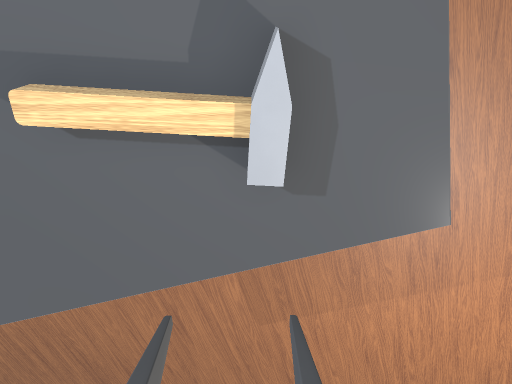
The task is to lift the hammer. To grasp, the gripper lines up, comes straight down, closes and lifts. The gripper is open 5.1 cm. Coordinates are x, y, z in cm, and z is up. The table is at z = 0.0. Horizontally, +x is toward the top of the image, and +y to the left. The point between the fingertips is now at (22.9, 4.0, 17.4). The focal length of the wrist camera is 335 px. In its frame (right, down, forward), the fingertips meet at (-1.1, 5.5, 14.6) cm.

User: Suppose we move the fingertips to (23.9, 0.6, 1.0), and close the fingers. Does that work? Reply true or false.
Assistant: false
